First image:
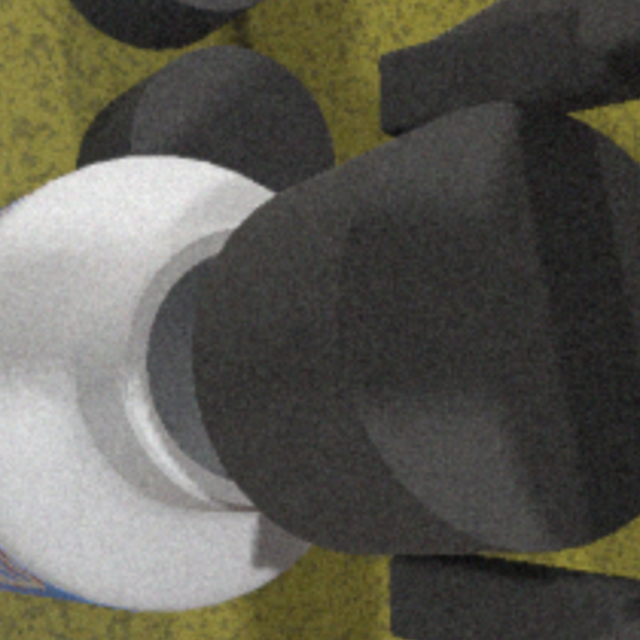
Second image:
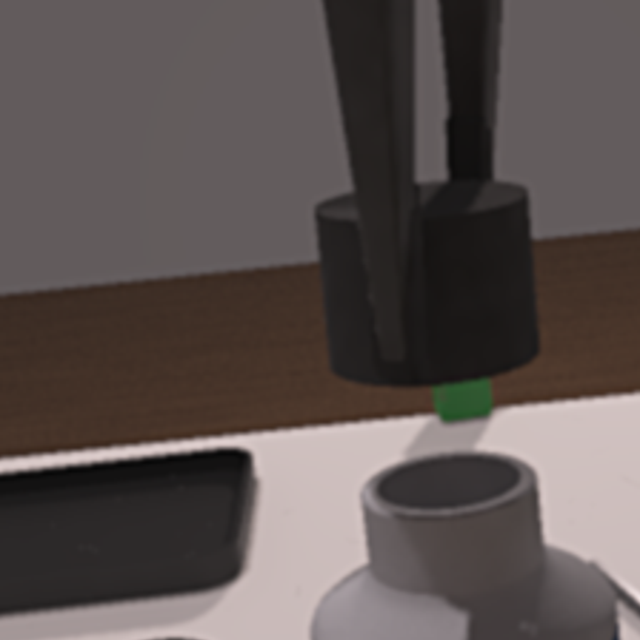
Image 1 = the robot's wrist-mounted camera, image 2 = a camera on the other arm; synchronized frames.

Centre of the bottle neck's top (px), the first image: (260, 365)
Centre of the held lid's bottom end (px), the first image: (370, 362)
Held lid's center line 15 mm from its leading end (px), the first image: (453, 343)
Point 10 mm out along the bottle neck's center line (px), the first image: (302, 357)
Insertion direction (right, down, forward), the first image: [-0.54, 0.09, 0.84]
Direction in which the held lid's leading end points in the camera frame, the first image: [-0.55, 0.13, 0.83]
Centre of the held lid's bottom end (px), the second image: (435, 357)
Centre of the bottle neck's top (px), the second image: (448, 481)
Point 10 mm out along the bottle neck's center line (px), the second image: (442, 427)
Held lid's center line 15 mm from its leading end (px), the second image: (427, 272)
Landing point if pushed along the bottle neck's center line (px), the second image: (448, 485)
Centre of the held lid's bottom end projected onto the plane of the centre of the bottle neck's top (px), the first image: (266, 379)

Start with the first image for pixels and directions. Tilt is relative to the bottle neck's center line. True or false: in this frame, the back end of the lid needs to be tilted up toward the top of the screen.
False

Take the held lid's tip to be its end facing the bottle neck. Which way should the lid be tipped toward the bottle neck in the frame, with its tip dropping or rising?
rising

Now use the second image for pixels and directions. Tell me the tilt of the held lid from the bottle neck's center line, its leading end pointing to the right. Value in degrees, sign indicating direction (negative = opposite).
-1

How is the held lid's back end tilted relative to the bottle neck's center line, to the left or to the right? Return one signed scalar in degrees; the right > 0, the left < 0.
1
